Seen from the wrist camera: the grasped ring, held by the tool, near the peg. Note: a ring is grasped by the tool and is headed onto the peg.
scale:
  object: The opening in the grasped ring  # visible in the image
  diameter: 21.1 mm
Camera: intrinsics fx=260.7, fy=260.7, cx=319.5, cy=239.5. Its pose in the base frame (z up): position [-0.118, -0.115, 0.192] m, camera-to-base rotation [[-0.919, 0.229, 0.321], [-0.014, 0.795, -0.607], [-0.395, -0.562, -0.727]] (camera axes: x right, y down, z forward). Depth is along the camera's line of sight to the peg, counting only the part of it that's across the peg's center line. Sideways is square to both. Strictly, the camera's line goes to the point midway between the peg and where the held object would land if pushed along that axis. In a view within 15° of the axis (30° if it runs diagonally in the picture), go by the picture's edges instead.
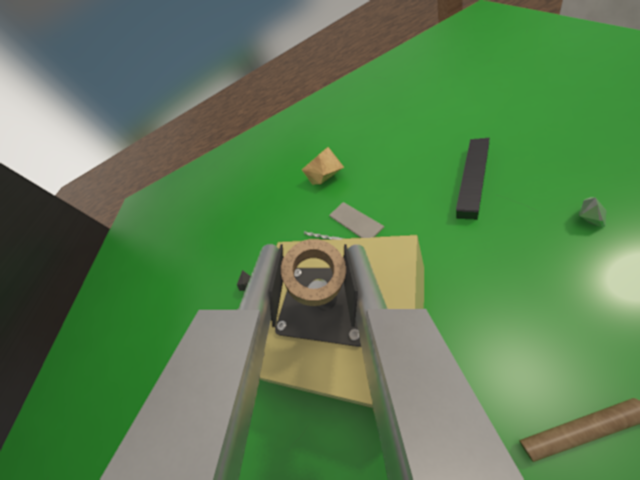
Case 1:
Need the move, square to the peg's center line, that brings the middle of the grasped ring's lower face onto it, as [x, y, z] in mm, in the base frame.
[4.3, 0.5, 0.0]
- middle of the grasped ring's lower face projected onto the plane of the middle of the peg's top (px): (322, 286)
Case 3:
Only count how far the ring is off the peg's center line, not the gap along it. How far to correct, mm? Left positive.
4 mm
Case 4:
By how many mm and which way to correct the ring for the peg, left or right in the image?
4 mm left
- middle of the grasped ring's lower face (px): (313, 276)
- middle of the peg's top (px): (315, 288)
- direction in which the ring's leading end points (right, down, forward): [-0.02, 0.44, 0.90]
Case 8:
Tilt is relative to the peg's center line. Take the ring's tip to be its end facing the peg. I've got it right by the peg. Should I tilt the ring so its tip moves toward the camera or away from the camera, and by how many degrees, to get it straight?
Tip toward the camera, 25°
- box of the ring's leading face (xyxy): [284, 249, 342, 306]
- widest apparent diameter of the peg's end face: 18 px
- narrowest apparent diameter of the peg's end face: 14 px
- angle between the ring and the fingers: 52°
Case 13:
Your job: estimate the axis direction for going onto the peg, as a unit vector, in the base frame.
[0.00, 0.00, -1.00]
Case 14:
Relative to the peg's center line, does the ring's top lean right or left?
right
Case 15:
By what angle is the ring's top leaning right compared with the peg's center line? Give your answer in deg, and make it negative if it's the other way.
12
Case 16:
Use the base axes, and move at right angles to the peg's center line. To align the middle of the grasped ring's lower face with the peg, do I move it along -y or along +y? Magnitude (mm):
+y, 1 mm
